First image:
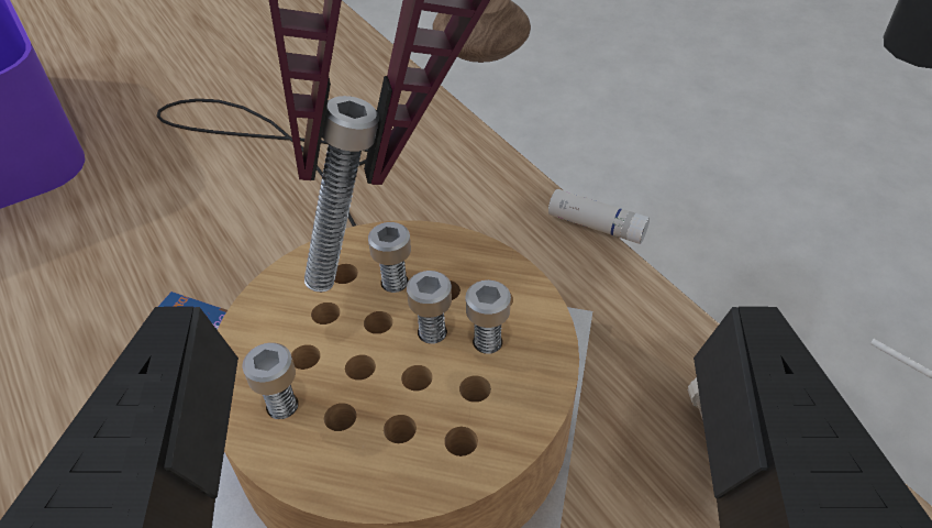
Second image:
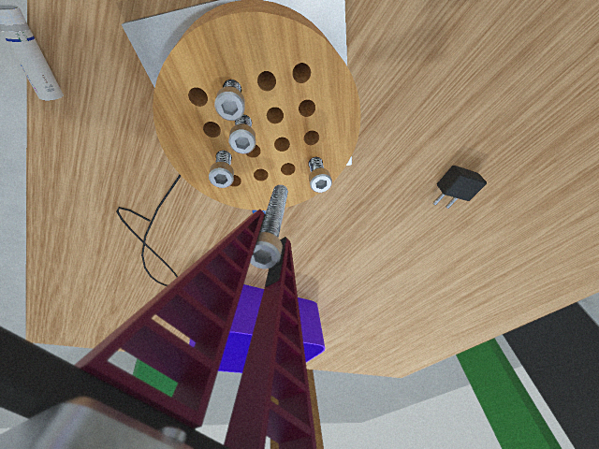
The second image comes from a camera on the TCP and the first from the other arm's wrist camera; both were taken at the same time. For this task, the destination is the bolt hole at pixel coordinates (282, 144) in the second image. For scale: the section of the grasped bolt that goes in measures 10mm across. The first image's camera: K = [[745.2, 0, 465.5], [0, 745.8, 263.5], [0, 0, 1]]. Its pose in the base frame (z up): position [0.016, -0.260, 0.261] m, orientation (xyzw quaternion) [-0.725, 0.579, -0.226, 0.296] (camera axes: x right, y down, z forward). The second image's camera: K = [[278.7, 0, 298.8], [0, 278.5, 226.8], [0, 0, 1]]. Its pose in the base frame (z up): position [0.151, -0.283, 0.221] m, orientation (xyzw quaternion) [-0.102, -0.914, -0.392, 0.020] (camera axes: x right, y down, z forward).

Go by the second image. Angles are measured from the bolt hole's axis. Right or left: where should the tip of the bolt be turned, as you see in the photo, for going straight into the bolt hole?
left

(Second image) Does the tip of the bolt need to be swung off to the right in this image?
No.

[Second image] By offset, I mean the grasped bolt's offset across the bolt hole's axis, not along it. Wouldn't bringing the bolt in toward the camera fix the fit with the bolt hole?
Yes

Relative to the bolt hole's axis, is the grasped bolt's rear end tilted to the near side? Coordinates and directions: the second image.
yes

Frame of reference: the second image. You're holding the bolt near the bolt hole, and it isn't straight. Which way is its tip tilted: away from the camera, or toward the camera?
away

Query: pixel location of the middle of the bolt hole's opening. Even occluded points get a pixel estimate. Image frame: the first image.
[360, 367]

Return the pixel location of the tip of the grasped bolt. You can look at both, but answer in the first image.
[318, 282]

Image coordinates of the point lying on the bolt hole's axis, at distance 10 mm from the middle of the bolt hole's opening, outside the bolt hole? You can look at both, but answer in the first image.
[356, 350]

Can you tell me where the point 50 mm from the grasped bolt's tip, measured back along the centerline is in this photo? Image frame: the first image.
[342, 161]

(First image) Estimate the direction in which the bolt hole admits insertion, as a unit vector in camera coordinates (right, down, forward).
[0.02, 0.69, 0.72]

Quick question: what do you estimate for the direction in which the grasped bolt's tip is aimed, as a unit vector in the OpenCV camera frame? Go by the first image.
[-0.26, 0.72, 0.65]

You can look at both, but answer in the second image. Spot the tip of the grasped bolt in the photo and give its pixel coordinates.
[280, 191]

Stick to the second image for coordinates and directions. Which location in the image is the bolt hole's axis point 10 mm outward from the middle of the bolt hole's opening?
[283, 152]

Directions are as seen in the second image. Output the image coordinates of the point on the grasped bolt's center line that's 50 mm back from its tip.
[268, 234]

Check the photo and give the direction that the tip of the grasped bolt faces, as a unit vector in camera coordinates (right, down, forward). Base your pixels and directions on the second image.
[0.06, -0.54, 0.84]

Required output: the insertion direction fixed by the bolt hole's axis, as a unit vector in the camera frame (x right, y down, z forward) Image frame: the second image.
[-0.12, -0.71, 0.69]

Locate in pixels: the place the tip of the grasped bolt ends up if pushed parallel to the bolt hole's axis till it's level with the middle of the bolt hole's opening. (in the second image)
[277, 161]

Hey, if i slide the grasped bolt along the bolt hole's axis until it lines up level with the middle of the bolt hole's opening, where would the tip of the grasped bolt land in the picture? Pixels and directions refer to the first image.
[334, 347]

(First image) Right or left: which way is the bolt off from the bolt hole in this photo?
It's off to the left.
